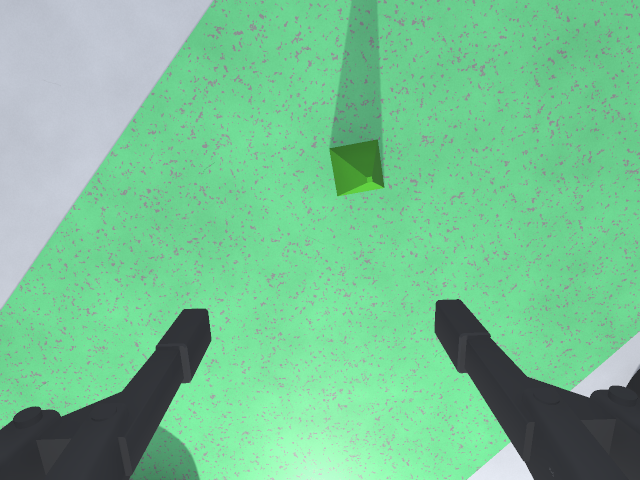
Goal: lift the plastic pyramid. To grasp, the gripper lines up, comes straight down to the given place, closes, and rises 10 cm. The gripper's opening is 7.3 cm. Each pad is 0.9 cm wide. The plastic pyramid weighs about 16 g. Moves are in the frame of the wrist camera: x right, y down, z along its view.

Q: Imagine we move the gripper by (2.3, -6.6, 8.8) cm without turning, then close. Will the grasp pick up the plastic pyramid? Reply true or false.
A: true

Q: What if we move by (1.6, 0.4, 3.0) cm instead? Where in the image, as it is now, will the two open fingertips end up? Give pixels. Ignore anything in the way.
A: (270, 317) and (451, 311)
